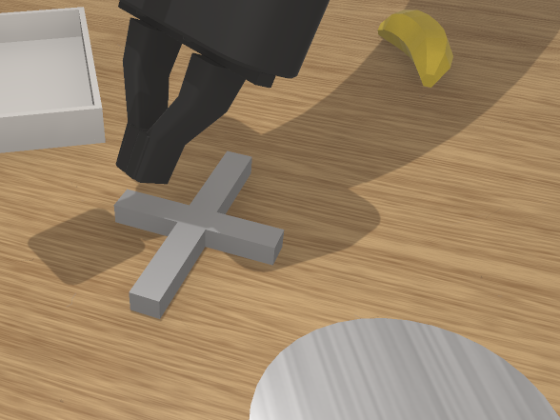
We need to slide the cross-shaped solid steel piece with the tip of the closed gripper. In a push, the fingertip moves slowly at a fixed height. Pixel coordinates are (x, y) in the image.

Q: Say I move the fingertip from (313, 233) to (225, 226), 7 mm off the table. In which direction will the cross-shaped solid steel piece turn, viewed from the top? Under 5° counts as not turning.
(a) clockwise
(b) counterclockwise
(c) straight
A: a
